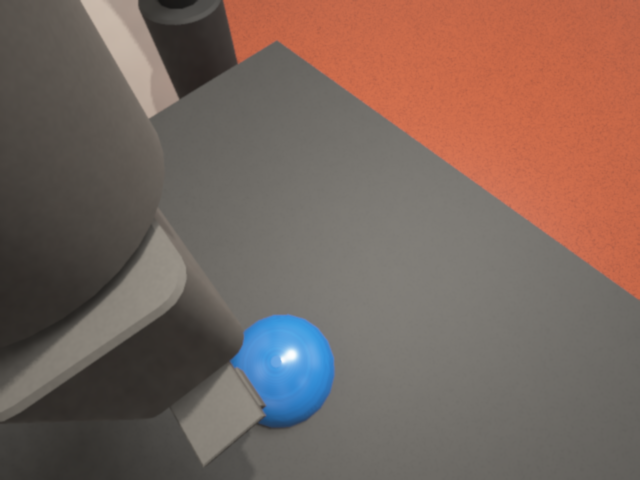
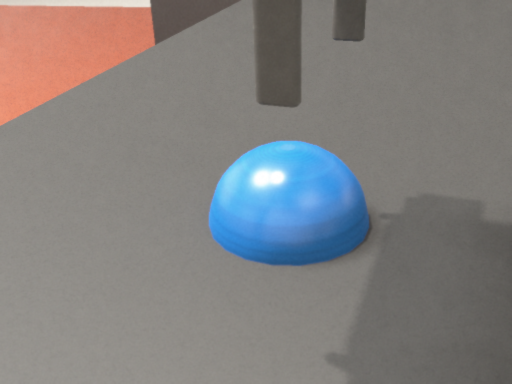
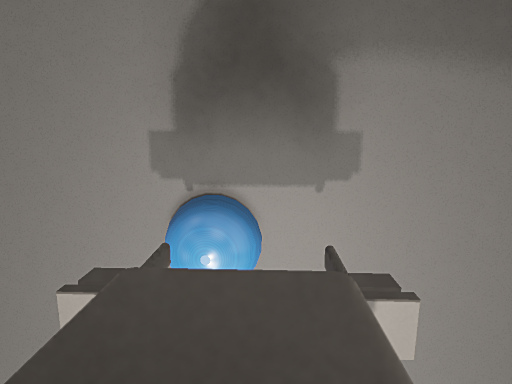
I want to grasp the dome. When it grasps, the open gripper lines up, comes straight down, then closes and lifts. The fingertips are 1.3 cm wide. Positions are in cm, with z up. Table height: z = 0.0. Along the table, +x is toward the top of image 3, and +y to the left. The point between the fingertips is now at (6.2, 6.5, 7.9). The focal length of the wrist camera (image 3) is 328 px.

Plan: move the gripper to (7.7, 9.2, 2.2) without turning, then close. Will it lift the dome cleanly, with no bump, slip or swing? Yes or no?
No

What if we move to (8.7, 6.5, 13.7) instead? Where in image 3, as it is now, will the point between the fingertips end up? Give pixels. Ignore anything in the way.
(234, 249)

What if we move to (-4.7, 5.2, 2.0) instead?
(269, 365)

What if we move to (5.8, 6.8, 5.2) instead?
(244, 243)

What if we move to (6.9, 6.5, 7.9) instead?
(246, 241)
